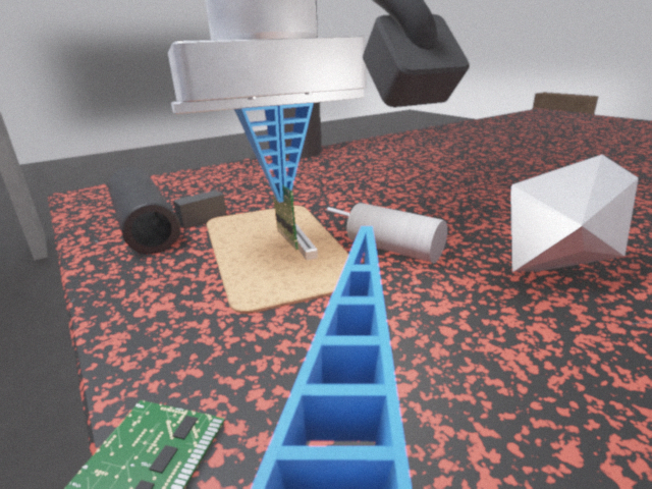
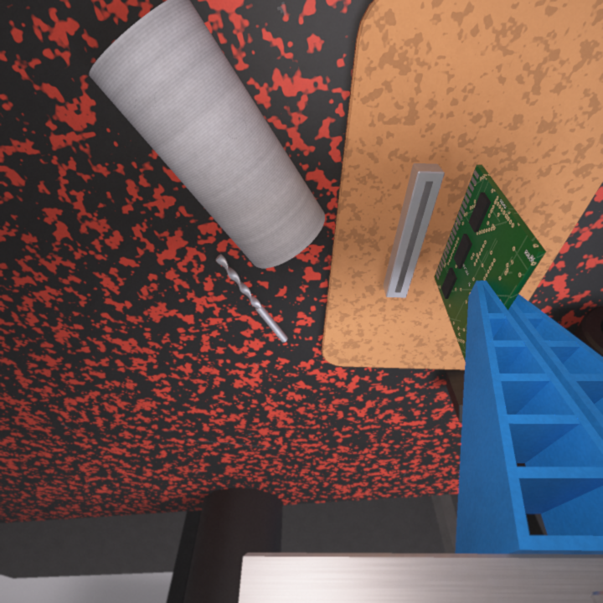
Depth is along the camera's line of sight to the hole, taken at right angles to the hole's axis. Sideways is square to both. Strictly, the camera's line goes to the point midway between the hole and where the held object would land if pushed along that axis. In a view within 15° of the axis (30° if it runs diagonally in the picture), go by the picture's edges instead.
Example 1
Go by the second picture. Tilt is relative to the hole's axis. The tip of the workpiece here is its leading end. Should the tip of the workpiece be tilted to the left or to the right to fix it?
The tip should be tilted to the left.
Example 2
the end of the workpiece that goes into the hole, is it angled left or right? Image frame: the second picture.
right
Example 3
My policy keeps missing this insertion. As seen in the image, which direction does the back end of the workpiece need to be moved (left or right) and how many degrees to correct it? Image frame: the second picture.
Right, 3 degrees
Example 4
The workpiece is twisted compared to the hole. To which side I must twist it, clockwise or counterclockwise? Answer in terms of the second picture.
Clockwise
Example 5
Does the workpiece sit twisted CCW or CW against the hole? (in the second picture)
It sits twisted 2° CCW.
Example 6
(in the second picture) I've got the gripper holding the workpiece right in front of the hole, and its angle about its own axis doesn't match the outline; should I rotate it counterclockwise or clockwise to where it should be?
Rotate it 2° clockwise.
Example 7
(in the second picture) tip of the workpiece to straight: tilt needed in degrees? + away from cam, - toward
+5°
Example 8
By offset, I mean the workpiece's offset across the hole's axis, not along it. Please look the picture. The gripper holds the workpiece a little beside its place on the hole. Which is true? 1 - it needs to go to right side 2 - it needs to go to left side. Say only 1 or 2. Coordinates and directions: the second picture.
2
